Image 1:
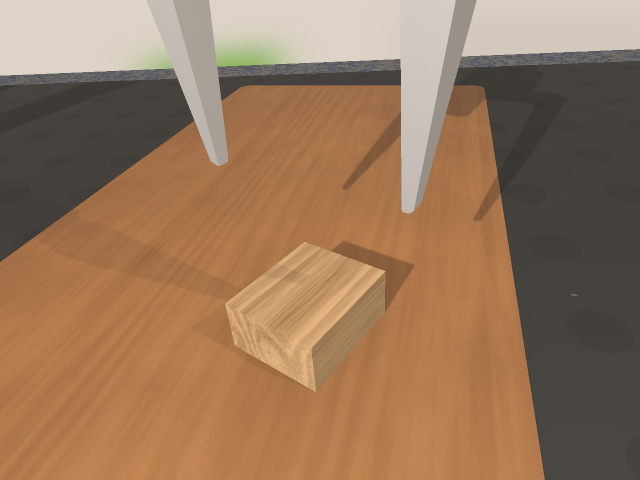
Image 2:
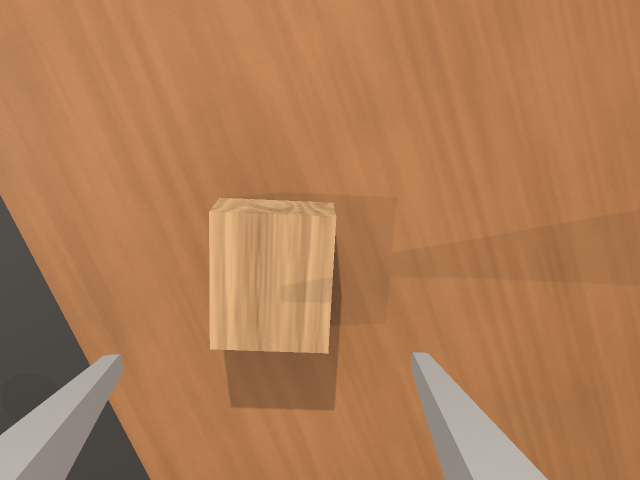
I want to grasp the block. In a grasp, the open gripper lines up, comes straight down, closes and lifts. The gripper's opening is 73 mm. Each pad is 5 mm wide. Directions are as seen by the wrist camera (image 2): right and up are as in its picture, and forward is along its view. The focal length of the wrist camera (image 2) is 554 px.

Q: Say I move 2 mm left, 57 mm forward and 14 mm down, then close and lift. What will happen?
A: The fingers miss it, and close on air.
